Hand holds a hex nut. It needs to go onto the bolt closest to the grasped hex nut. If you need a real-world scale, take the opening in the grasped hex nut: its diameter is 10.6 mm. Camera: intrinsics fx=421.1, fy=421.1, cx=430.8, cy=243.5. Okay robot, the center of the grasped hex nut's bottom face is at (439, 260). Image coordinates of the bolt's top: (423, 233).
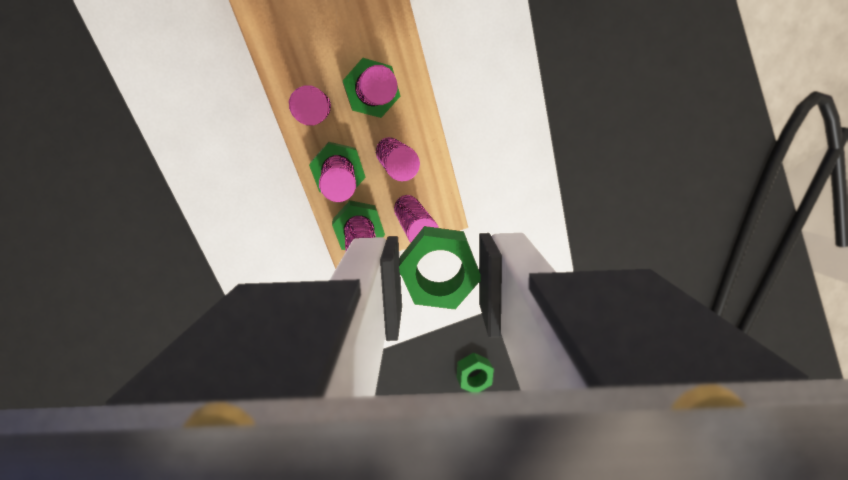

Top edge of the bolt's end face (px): (423, 217)
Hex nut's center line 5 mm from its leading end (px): (439, 268)
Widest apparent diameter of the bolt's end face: 32 px
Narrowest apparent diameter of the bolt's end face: 30 px
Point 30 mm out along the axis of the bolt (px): (448, 271)
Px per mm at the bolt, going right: 3.3
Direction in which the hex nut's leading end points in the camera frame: [-0.01, -0.29, 0.96]
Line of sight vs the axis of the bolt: 20°
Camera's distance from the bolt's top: 12.4 cm
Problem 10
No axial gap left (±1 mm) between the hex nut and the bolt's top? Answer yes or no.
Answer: No
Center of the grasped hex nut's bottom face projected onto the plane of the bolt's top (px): (419, 230)
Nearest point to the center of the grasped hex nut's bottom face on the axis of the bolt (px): (444, 264)
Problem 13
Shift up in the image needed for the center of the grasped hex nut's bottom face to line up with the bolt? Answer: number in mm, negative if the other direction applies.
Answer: -1.1
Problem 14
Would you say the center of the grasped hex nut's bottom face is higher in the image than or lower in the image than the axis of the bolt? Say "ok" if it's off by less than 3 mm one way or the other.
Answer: ok
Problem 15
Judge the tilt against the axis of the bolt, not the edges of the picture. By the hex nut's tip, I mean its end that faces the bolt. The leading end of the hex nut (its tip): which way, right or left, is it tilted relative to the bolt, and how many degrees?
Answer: Right, 11°
